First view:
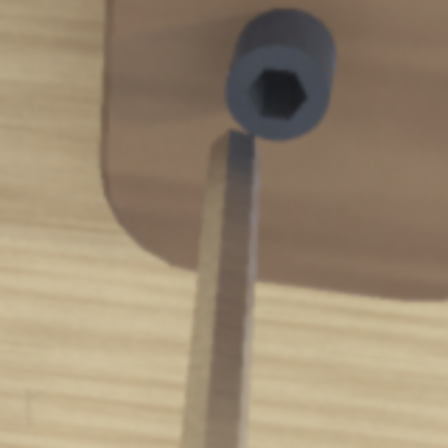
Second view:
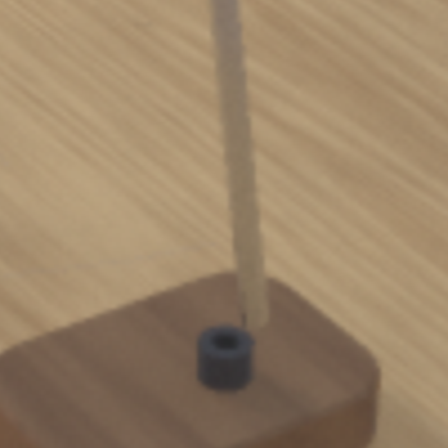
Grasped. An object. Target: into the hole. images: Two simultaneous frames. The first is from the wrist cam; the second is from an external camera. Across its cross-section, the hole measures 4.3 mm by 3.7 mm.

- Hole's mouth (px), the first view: (277, 94)
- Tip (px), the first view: (235, 151)
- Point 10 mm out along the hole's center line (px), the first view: (260, 171)
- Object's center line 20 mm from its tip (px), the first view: (224, 300)
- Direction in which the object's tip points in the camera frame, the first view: [0.12, -0.65, 0.75]
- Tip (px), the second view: (255, 322)
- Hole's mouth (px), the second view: (226, 341)
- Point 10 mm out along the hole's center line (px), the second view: (229, 277)
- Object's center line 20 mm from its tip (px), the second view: (242, 190)
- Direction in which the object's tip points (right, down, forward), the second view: [0.09, 0.84, 0.53]
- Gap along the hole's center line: 3.2 mm
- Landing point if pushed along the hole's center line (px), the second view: (254, 343)
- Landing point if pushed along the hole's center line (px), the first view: (241, 127)
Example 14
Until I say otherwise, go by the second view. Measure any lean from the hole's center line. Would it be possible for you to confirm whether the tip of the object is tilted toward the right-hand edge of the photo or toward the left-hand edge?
It is tilted toward the right-hand edge.
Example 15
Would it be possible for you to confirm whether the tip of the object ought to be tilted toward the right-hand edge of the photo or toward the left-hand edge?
It ought to be tilted toward the left-hand edge.
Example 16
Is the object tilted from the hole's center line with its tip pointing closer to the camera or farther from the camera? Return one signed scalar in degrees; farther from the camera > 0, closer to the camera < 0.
0
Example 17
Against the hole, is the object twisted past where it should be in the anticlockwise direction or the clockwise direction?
clockwise
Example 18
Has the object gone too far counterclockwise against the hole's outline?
No
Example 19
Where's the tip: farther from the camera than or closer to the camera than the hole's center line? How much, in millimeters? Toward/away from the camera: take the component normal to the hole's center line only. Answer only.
0.0 mm
